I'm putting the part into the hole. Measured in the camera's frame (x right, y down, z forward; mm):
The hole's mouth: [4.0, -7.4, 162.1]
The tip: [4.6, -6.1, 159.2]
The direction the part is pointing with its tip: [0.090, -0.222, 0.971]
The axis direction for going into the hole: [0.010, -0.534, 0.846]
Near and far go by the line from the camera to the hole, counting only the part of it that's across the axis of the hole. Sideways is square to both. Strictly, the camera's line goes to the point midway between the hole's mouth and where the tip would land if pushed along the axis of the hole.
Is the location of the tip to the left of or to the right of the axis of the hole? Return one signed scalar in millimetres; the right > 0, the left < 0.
0.6
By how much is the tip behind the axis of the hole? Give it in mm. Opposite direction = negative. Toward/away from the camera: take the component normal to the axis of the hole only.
-0.4
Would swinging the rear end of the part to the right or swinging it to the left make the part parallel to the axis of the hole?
right
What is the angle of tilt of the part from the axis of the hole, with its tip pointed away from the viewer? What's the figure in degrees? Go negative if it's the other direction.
20
